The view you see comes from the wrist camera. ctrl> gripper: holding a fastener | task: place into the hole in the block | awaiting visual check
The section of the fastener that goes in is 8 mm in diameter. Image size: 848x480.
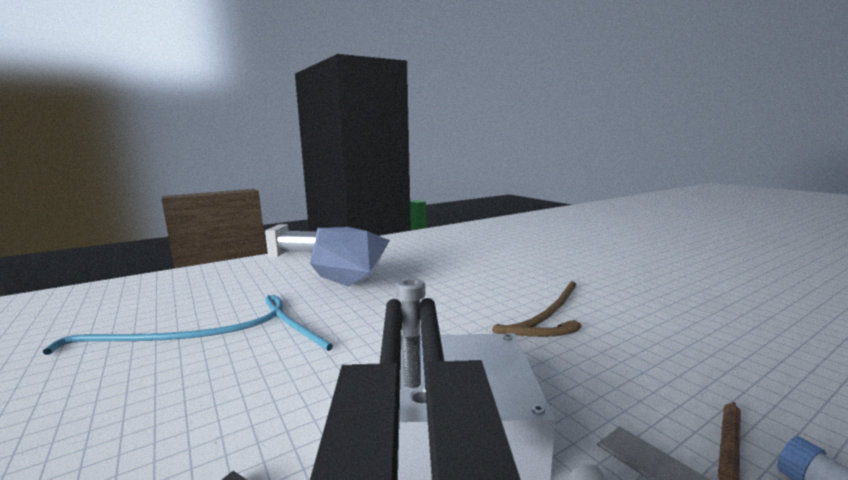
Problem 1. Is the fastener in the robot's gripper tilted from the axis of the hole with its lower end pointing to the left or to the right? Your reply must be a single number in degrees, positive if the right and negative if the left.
-0.2
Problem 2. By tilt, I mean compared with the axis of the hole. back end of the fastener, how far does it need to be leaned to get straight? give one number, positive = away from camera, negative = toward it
-2.4°
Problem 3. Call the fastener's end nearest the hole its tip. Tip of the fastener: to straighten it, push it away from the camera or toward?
Away
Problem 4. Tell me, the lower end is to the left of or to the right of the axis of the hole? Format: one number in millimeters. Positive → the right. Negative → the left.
-4.1
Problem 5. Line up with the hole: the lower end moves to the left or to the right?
Right
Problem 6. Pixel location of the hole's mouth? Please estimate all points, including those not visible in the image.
(421, 395)
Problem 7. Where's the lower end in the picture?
(412, 384)
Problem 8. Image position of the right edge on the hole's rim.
(431, 395)
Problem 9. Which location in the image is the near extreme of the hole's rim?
(421, 401)
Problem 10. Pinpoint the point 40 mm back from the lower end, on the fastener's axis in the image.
(410, 299)
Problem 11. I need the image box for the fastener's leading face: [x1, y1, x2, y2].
[403, 379, 420, 389]
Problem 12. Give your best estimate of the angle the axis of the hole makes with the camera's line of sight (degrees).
53.8°
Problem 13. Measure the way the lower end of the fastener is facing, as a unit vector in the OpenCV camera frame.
[0.01, 0.98, 0.22]
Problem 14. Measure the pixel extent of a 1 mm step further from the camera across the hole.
1.4
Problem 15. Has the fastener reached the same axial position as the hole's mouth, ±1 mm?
No
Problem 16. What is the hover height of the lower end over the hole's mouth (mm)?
6.8 mm
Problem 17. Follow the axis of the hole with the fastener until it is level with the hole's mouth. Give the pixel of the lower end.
(412, 397)
